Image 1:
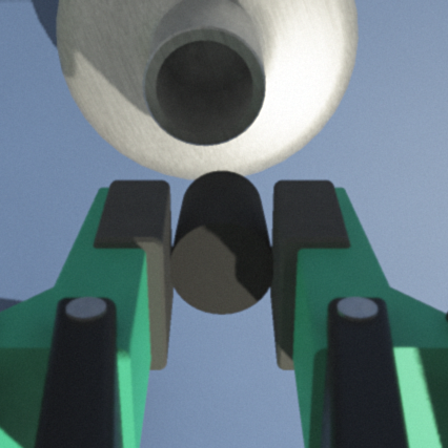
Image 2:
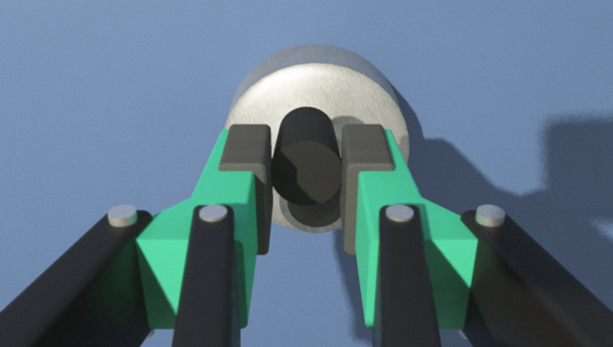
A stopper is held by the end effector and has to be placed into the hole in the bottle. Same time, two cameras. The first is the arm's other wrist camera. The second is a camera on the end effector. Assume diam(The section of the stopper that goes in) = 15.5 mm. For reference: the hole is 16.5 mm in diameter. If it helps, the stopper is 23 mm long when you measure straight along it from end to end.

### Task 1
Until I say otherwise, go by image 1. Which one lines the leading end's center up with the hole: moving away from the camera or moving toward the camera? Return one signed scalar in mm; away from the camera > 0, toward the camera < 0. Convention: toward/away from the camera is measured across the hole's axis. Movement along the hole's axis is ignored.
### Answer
-21.5

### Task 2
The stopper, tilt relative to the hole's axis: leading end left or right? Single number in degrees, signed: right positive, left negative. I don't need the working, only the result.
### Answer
0
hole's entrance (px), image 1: (204, 88)
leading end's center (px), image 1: (221, 207)
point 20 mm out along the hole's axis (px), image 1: (202, 129)
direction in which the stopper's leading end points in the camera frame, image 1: [0.00, -0.47, 0.88]
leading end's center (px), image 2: (306, 132)
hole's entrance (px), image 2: (317, 202)
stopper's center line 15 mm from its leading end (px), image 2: (306, 158)
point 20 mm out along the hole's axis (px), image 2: (318, 243)
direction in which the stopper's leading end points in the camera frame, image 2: [0.00, -0.47, 0.88]
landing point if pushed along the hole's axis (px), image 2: (306, 130)
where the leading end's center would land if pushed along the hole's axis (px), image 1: (221, 204)
